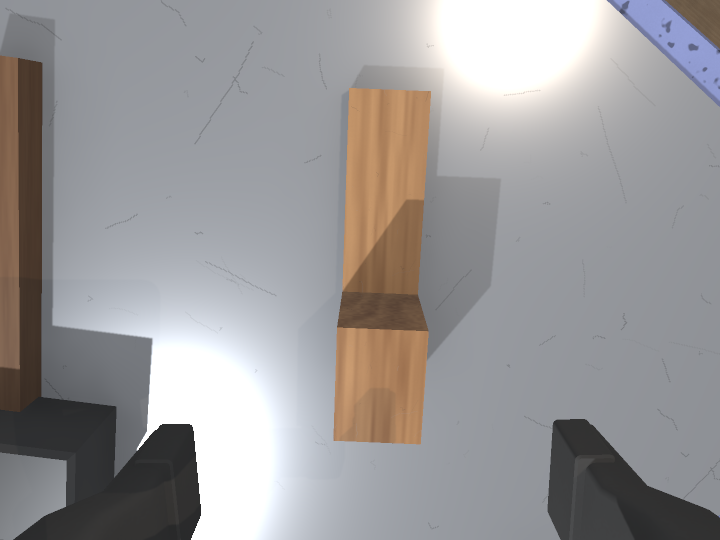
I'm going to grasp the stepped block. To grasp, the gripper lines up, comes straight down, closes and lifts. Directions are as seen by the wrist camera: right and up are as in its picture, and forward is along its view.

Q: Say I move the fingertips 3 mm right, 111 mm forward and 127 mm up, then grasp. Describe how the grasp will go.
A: The fingers miss it, and close on air.

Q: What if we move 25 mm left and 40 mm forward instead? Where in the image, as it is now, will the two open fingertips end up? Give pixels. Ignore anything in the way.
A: (150, 426) and (423, 423)

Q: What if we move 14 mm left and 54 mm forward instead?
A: (201, 415) and (454, 412)

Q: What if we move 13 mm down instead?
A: (198, 524) and (549, 521)
